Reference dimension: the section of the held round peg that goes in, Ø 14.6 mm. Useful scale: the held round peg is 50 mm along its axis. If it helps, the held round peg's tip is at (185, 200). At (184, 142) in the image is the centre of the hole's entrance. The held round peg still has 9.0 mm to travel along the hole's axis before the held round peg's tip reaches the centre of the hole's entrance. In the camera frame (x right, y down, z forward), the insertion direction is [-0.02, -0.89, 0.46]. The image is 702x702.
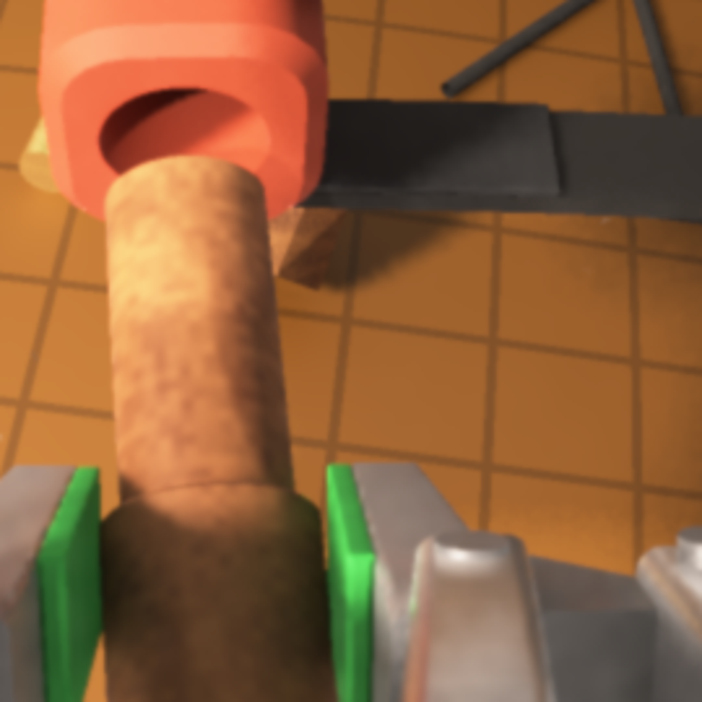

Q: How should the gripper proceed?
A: Swing the held round peg's rear end 3 degrees left and 4 degrees to the near side, pivoting on its tip. Move the held round peg 2.8 mm to the far side. Then guide it straight in.
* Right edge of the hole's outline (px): (270, 143)
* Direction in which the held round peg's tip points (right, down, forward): [-0.08, -0.92, 0.39]
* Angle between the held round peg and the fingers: 54 degrees
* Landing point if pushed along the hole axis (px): (185, 124)
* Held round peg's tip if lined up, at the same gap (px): (184, 218)
